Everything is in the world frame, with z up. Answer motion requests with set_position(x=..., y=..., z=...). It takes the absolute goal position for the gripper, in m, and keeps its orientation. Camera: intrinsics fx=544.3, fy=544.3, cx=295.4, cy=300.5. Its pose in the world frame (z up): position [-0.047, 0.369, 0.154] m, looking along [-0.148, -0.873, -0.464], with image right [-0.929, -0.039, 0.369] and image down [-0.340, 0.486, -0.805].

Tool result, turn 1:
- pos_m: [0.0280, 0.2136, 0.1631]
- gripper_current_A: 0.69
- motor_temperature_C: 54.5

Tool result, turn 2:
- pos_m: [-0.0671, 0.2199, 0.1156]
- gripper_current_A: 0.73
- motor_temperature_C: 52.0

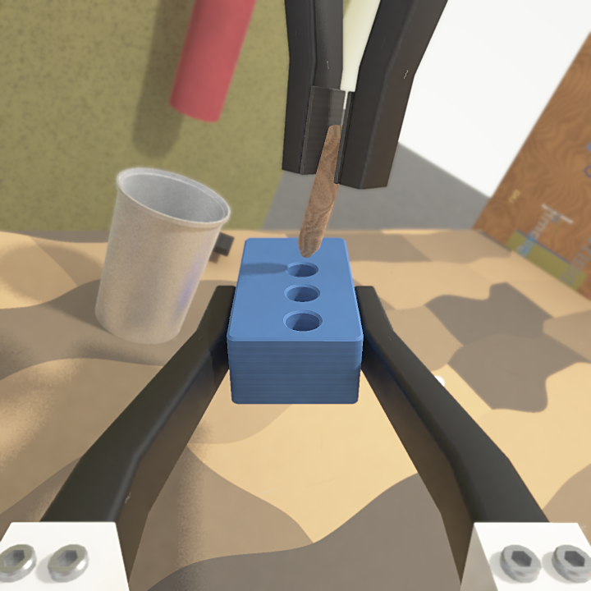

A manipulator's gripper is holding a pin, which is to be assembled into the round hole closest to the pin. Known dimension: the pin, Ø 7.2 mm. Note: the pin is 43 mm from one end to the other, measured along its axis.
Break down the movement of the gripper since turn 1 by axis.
[-0.0951, 0.0063, -0.0475]
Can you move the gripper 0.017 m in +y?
set_position(x=-0.0671, y=0.2369, z=0.1156)
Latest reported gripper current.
0.73 A
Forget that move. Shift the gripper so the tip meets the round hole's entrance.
set_position(x=-0.0678, y=0.2206, z=0.1106)
